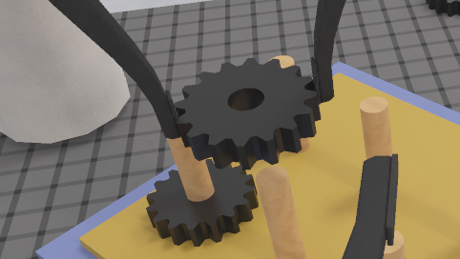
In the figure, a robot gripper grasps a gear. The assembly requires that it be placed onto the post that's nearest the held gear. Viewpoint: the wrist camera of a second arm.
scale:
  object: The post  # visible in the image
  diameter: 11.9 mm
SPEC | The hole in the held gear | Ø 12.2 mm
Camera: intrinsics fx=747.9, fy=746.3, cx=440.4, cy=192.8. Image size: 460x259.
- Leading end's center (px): (252, 122)
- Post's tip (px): (271, 176)
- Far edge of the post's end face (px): (269, 166)
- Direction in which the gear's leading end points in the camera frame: [0.01, 0.70, 0.72]
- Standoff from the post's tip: 28 mm
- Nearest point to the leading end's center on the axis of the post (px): (257, 115)
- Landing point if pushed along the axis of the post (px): (267, 183)

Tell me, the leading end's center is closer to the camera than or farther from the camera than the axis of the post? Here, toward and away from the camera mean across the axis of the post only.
Closer

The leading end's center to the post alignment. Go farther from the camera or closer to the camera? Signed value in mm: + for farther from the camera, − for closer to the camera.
4

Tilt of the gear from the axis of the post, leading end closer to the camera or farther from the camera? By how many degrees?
4° farther

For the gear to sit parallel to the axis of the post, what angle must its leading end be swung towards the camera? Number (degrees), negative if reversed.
4

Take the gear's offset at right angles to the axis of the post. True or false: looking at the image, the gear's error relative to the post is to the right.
False
